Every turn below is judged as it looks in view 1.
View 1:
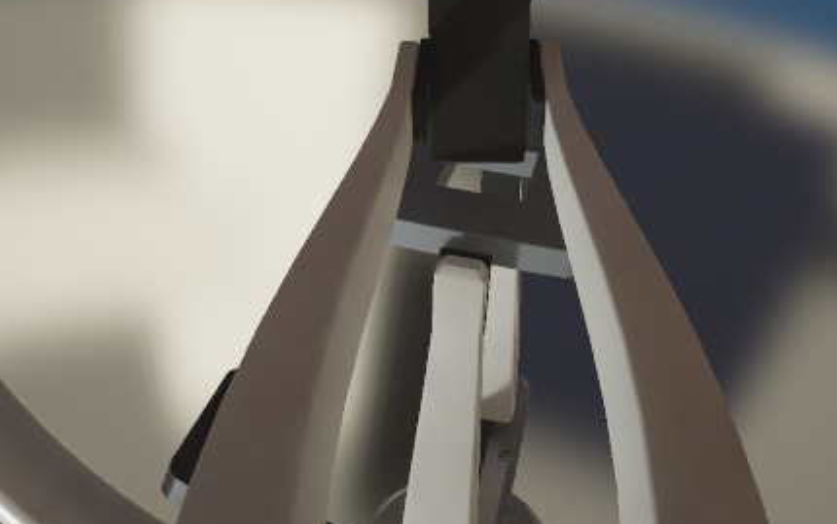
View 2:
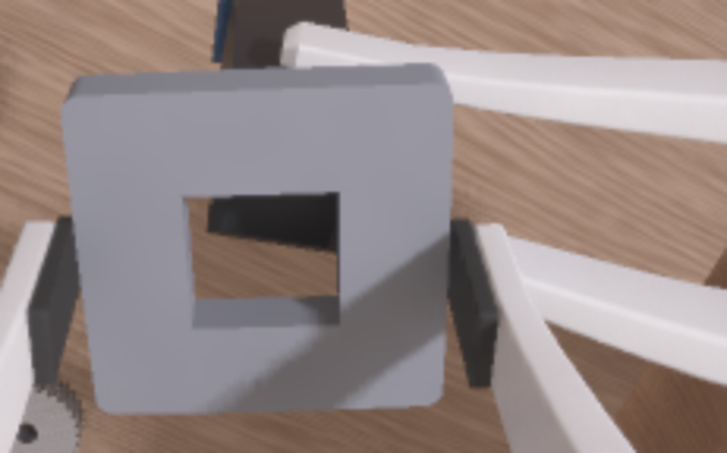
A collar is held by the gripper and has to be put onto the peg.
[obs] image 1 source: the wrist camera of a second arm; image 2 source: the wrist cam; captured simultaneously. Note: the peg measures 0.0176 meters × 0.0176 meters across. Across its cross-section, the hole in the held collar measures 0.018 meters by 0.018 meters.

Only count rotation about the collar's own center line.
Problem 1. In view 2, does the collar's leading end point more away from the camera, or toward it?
away
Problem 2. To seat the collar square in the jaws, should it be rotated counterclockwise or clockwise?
counterclockwise
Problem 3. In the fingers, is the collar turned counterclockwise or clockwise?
clockwise
